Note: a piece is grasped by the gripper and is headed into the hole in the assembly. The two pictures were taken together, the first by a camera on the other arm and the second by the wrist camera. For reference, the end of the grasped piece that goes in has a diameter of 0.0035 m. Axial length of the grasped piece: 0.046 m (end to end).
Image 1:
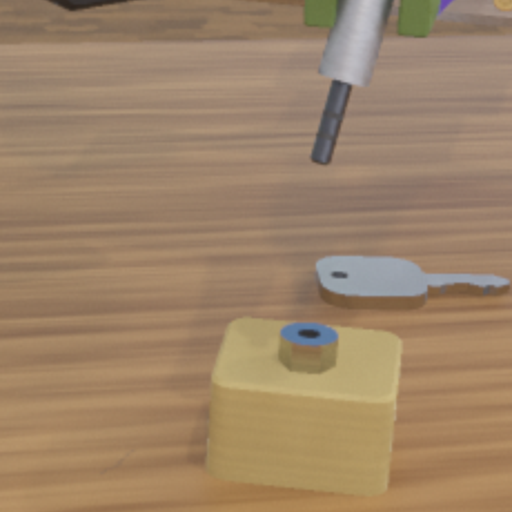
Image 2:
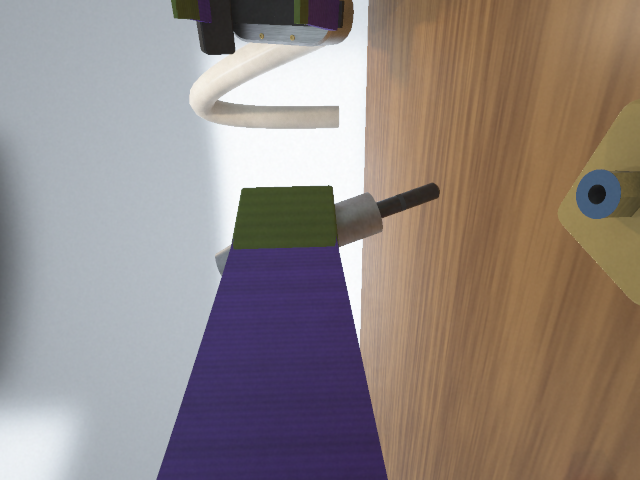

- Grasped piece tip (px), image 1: (319, 163)
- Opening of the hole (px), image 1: (309, 333)
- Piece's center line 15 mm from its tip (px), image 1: (344, 74)
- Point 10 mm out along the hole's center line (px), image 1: (313, 279)
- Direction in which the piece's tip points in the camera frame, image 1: [-0.26, 0.95, 0.20]
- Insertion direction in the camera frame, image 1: [-0.04, 0.92, 0.40]
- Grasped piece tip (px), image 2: (436, 189)
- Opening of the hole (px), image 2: (596, 194)
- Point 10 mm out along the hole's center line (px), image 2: (548, 196)
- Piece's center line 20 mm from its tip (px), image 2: (346, 222)
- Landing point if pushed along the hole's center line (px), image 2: (587, 183)
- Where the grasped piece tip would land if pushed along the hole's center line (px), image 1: (305, 341)
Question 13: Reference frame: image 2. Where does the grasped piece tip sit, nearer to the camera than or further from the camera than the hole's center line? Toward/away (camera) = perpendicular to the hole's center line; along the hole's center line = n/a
Further
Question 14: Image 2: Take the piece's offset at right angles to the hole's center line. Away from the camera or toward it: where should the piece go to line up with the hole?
Toward it
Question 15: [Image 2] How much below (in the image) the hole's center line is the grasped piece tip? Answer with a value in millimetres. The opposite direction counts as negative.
-2.3
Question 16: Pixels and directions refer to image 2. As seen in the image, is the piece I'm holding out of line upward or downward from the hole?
upward
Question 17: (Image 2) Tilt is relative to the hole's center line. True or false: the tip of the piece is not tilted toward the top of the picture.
False
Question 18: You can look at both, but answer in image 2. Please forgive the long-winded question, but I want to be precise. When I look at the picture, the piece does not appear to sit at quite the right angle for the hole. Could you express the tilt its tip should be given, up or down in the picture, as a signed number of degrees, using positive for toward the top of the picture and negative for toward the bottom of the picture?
-17°
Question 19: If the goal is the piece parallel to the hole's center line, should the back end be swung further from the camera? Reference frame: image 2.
Yes
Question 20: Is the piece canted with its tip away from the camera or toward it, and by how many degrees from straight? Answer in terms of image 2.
Tip away from the camera, 4°
